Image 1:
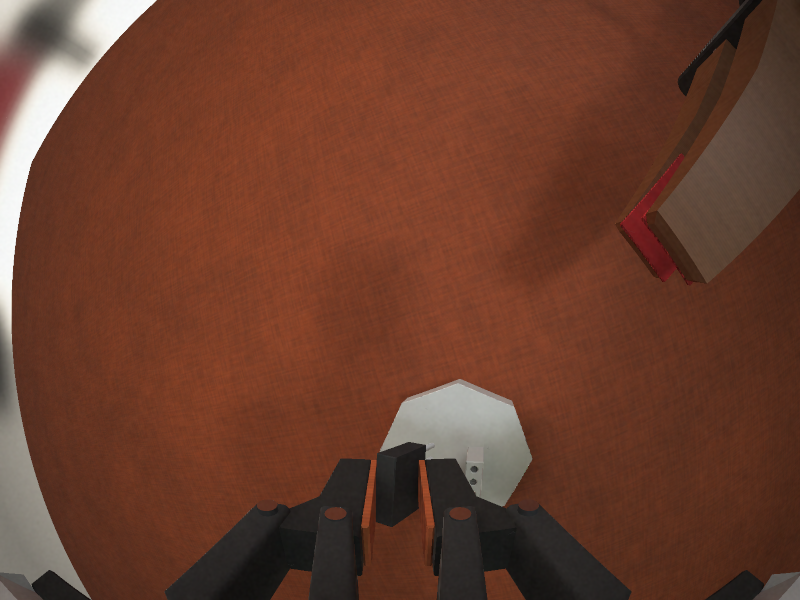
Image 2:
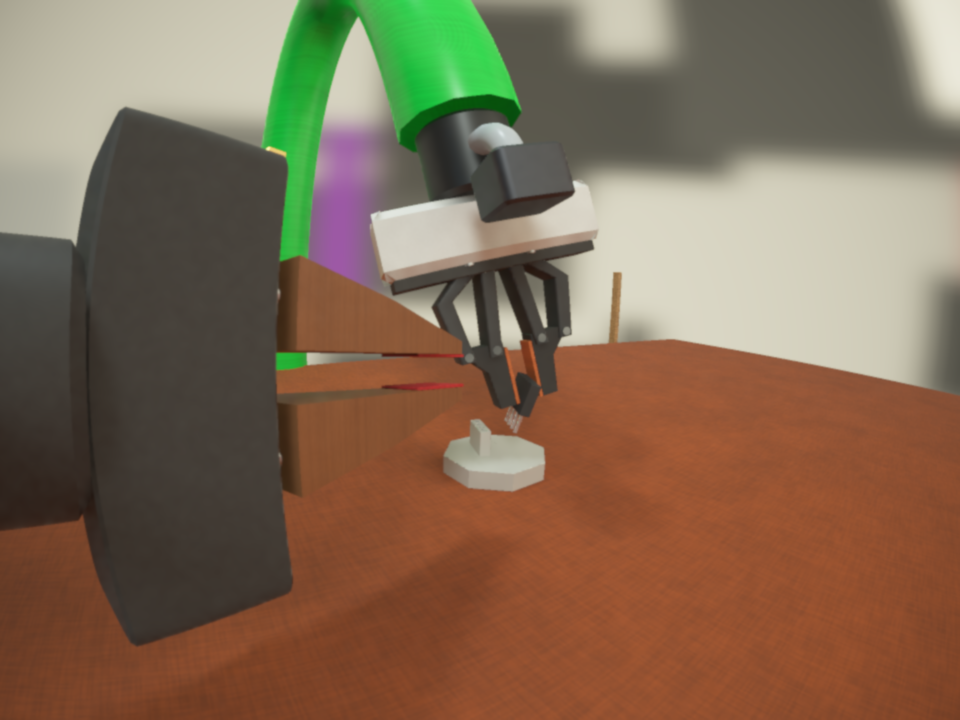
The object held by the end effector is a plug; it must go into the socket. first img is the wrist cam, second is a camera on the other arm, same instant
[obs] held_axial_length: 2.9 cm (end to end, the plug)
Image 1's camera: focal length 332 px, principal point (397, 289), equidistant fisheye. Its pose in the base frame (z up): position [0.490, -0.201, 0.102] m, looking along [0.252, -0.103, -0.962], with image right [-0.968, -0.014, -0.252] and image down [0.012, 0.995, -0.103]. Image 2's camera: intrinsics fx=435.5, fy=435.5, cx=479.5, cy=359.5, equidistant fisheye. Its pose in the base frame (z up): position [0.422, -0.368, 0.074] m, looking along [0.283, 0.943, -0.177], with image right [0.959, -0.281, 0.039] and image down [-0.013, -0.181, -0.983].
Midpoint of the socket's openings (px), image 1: (472, 488)
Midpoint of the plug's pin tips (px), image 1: (430, 466)
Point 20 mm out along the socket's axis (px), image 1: (469, 518)
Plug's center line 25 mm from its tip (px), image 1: (391, 487)
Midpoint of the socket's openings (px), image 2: (480, 425)
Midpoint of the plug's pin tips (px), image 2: (510, 426)
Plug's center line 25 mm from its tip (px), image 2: (526, 385)
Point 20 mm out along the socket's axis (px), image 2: (481, 391)
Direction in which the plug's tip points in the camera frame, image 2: [-0.34, 0.92, 0.20]
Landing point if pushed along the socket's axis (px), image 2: (510, 428)
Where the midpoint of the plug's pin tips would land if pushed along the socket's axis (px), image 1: (431, 464)
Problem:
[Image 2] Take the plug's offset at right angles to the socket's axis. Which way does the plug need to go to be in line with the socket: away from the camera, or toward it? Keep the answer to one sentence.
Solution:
It needs to go away from the camera.
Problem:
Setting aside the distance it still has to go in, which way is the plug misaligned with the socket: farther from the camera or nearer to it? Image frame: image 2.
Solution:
Nearer
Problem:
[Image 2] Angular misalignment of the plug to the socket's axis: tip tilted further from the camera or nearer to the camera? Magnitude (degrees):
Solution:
Further, 0.9 degrees
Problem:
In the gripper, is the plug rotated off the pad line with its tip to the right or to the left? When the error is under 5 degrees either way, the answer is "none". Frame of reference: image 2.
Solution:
Left
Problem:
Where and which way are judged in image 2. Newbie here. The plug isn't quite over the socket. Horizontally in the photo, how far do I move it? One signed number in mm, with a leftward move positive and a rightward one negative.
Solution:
+17 mm
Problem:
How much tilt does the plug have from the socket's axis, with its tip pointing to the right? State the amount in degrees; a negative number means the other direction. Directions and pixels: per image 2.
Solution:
-17.7
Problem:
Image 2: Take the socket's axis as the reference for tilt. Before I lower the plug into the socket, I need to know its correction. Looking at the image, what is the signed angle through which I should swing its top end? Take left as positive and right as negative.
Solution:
17.7°
